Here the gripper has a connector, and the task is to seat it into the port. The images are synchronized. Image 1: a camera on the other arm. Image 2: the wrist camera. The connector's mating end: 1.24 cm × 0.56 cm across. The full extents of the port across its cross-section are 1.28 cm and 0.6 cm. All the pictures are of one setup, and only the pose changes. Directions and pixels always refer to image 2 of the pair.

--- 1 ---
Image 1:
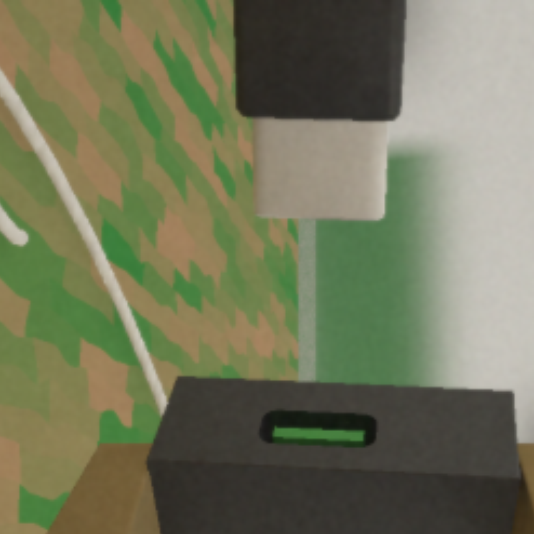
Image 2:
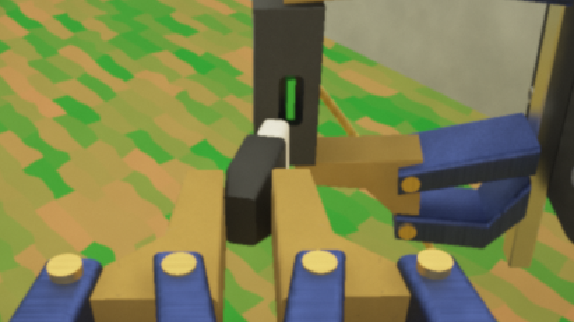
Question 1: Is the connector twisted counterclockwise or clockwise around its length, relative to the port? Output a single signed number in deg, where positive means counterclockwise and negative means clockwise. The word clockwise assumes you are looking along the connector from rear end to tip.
1.3
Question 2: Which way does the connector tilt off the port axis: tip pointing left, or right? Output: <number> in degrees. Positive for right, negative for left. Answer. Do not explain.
15.4
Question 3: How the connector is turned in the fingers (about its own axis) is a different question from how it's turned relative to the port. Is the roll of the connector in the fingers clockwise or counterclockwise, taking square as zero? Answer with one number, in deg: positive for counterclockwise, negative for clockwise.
1.3
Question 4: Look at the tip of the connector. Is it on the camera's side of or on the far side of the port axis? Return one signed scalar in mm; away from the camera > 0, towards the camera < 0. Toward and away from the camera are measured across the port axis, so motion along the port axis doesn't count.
-1
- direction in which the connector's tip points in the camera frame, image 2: [0.27, -0.60, 0.76]

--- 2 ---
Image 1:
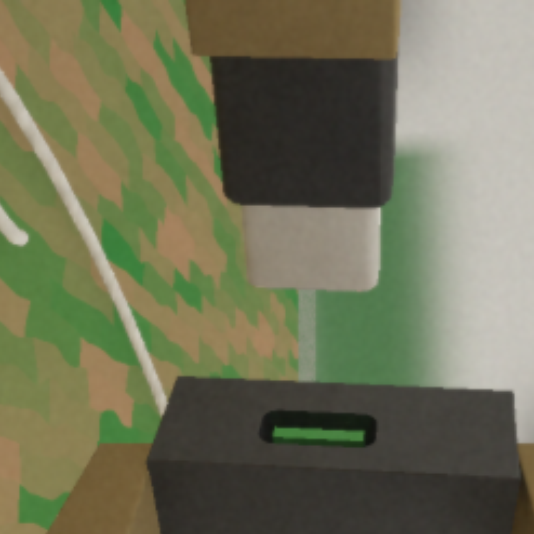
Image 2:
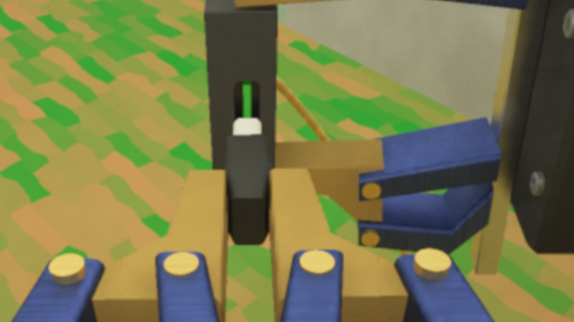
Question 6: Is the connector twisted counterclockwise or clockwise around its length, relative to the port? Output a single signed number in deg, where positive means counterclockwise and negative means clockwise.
0.0
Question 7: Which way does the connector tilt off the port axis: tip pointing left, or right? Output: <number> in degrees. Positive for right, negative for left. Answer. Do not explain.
0.0
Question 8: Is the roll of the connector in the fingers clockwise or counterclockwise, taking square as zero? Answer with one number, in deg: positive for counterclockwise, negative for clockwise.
0.0
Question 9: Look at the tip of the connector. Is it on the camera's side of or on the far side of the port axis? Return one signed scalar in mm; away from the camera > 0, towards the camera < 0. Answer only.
0
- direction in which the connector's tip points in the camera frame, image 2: [0.00, -0.62, 0.78]

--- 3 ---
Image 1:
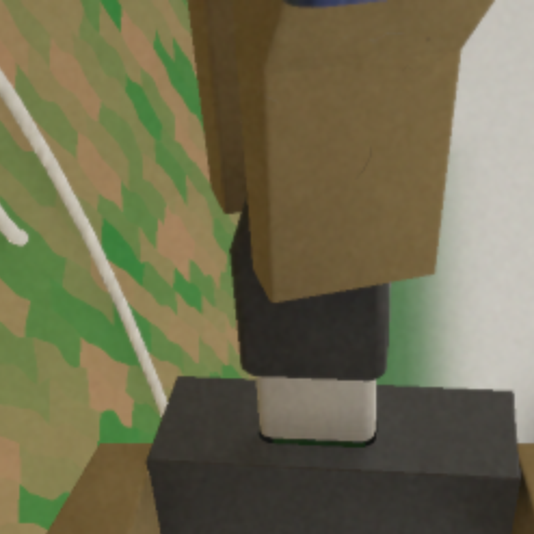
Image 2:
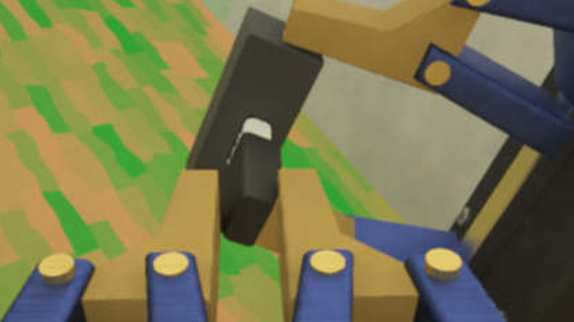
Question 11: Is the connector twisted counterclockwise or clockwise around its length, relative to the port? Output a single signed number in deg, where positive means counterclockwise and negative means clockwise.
0.0
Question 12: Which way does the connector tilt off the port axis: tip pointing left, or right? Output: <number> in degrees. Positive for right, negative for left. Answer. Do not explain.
0.6
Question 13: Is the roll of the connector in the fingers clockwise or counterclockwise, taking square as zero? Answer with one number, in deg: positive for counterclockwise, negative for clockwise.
-23.2
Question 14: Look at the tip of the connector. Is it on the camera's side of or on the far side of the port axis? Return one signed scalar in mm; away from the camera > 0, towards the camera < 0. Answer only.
0
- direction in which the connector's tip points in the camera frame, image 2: [0.01, -0.62, 0.78]
